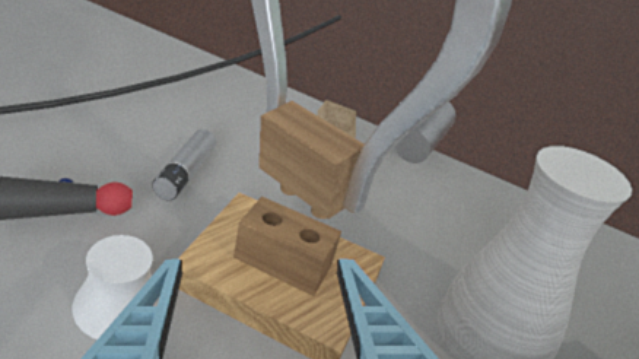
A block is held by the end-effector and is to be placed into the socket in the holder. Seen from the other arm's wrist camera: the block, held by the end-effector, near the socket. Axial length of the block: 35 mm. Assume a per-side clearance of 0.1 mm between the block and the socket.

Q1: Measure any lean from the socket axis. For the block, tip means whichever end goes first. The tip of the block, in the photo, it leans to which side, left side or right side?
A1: right
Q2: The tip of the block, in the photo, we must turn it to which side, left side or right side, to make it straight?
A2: left
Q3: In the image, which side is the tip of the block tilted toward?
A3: Right
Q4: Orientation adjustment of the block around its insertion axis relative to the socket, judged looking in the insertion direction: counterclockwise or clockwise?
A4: counterclockwise
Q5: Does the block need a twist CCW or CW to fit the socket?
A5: It needs a 21° twist CCW.
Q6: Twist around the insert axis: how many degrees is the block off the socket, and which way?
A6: 21°, clockwise
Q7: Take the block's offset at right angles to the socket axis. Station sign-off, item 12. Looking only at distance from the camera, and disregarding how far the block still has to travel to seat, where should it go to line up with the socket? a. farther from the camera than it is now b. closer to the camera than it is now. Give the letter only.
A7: a
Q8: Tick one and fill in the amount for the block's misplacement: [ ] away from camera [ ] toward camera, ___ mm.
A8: Toward camera, 1.9 mm
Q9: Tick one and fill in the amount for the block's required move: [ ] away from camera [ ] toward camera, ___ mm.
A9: Away from camera, 1.9 mm
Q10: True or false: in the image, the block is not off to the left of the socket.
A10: True
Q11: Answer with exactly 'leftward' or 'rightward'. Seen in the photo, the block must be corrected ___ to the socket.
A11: leftward
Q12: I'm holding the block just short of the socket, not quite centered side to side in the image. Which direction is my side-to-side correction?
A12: Leftward.
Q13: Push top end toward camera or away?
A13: away
